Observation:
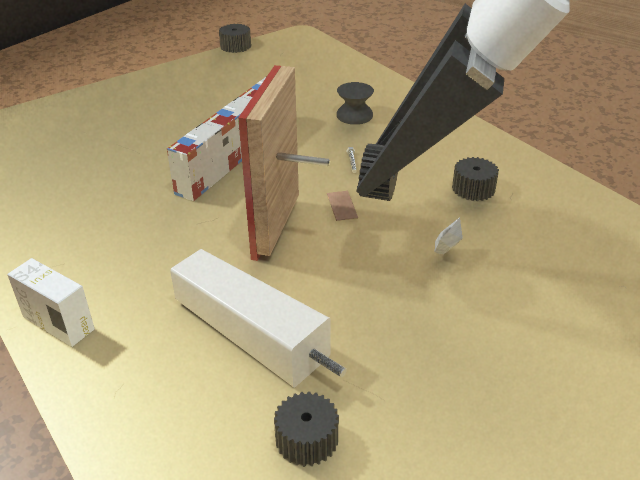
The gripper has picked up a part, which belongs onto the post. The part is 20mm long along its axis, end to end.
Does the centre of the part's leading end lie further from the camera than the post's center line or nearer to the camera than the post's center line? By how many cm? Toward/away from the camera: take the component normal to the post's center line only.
Can't tell exactly from this view: probably between 2.20 cm nearer and 0.80 cm nearer. A closer look or another angle would help.
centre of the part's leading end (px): (364, 169)
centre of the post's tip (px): (329, 162)
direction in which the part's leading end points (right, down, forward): [-0.96, -0.17, 0.22]
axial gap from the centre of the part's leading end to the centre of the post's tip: 2.52 cm
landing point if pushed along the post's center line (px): (326, 164)
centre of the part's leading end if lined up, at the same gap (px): (366, 167)
